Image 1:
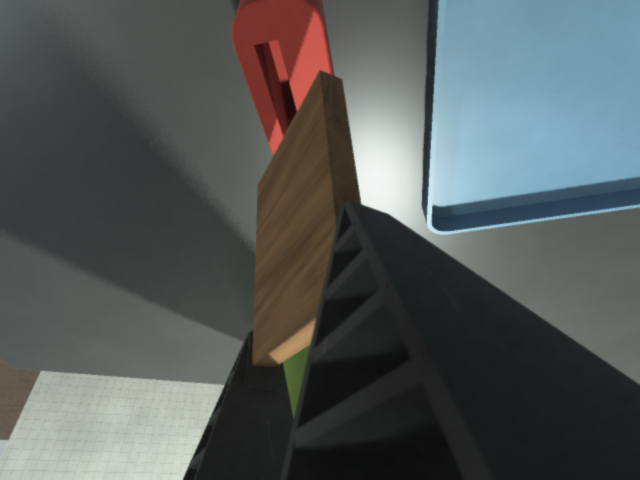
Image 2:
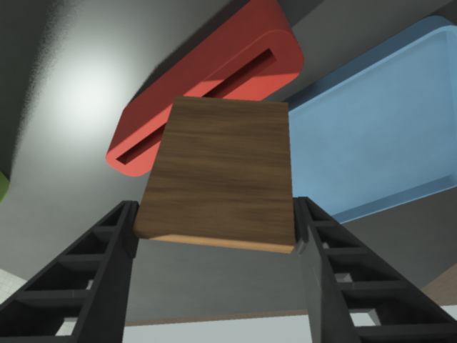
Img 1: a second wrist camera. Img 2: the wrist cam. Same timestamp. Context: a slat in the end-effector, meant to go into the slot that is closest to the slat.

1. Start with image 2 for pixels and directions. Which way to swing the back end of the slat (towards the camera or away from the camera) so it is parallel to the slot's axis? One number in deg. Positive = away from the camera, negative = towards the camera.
-5

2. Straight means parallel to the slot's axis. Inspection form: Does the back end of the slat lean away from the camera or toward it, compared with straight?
The back end leans 5° away from the camera.

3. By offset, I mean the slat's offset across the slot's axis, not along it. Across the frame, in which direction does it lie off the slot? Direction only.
right

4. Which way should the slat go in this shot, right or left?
It should go left.

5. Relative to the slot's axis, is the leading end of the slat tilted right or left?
right

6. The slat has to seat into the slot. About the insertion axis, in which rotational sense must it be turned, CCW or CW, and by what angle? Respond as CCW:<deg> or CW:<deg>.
CCW:38

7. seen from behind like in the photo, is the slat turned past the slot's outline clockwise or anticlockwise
clockwise

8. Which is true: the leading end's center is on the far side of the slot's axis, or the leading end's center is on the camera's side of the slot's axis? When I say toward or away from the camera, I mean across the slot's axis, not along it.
far side
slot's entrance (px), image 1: (288, 119)
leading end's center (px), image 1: (293, 139)
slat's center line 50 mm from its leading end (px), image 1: (299, 281)
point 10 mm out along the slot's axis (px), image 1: (287, 135)
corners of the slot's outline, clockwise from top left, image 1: (253, 45), (277, 39), (313, 174), (296, 177)
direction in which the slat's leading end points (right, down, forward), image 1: [-0.06, -0.85, 0.52]
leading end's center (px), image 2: (230, 104)
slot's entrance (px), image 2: (227, 86)
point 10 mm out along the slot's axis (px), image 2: (228, 98)
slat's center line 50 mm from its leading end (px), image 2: (217, 201)
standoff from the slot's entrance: 12.6 mm
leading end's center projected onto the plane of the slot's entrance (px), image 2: (229, 89)
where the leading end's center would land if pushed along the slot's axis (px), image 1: (294, 117)
